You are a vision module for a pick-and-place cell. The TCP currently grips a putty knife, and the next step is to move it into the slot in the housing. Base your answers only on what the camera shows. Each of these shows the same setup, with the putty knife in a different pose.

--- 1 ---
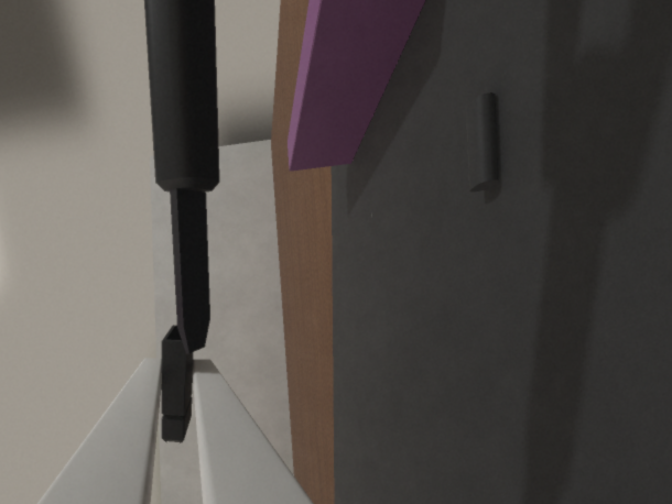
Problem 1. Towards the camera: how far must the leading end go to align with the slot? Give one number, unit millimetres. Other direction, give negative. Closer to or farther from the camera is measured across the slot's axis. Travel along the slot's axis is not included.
-27.2
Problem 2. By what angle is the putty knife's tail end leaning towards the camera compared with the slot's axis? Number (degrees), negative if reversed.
-5
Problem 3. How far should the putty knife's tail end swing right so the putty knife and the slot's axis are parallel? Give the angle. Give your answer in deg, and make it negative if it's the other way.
4
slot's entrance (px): [178, 332]

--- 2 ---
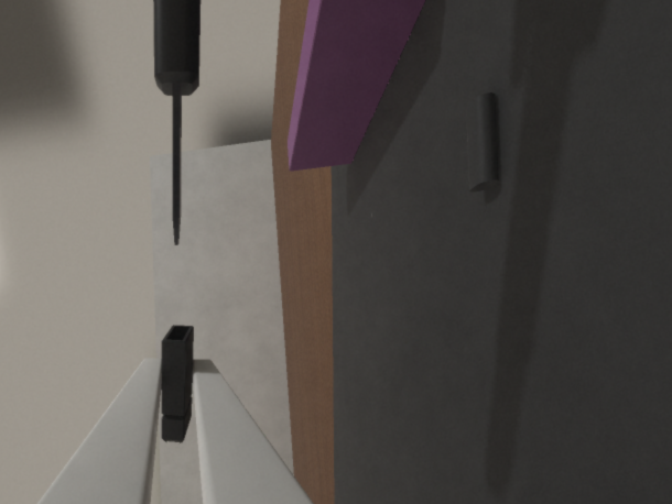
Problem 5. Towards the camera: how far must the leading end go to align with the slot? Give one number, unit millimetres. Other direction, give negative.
-3.2
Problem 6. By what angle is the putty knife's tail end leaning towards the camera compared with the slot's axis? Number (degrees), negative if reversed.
-2
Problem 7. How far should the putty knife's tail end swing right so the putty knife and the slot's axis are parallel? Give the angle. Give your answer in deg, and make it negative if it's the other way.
0
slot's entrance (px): [178, 332]

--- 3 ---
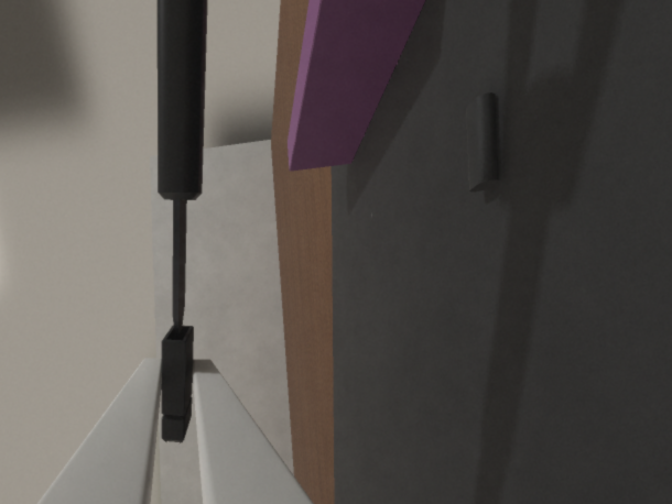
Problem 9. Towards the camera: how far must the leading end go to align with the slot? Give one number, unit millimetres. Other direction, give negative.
0.0
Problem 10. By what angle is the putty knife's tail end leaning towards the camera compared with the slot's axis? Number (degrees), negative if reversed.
0
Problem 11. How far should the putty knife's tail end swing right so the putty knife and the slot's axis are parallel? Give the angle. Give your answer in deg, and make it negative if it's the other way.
0
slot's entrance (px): [178, 332]

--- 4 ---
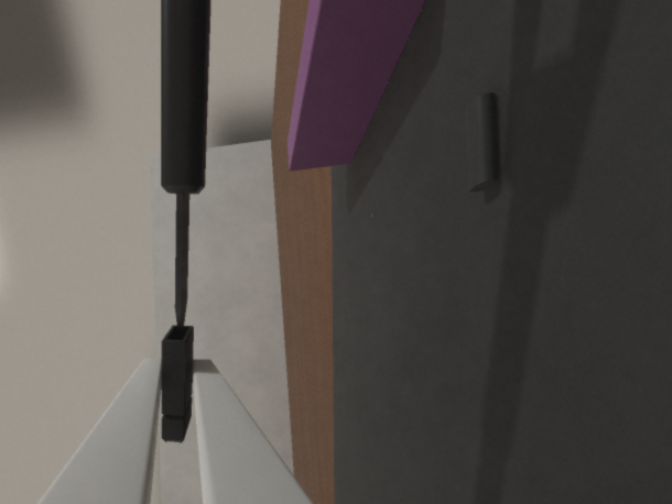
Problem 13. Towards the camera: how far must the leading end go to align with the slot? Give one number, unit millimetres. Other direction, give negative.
-0.1
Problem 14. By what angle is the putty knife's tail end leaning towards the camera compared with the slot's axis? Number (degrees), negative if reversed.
0
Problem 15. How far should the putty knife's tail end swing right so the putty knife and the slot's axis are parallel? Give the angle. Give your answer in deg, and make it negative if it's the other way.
0
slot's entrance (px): [178, 332]

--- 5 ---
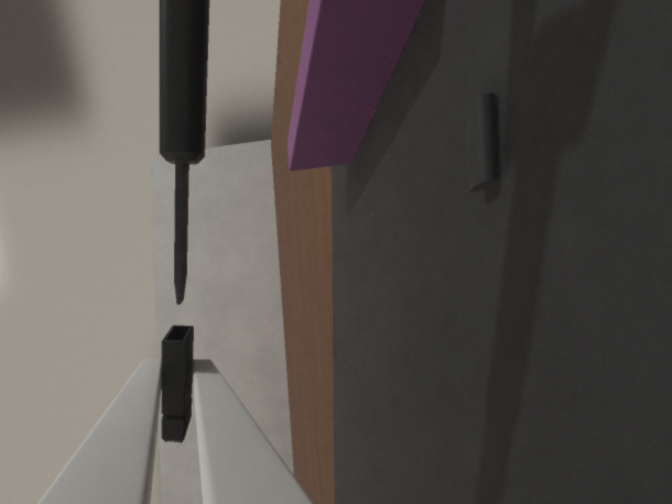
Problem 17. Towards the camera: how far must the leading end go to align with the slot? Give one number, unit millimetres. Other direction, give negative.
-0.9
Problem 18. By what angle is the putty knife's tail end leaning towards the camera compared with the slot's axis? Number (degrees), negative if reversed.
0
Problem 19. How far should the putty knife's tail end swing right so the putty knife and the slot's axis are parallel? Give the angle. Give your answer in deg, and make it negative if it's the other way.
0
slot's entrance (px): [178, 332]

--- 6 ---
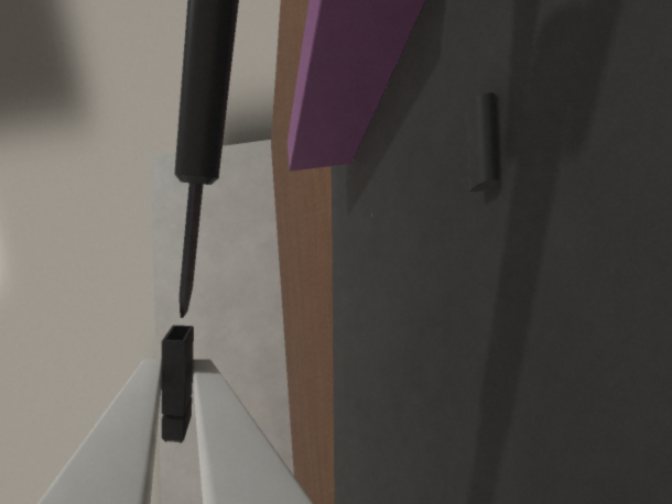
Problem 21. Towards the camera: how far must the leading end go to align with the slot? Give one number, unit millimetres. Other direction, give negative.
4.3
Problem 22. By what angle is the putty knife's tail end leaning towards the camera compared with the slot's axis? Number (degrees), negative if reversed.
3
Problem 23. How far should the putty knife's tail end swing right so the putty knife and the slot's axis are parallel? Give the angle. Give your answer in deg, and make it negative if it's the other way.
-4
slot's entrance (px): [178, 332]

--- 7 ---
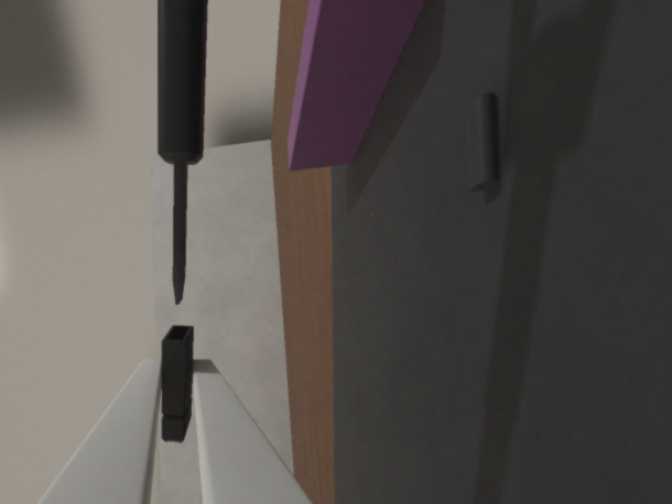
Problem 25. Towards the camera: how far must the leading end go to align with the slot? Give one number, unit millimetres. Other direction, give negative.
0.0
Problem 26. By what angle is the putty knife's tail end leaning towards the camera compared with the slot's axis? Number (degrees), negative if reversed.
0
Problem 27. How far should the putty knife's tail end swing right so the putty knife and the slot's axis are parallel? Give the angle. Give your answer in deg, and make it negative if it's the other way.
0
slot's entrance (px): [178, 332]
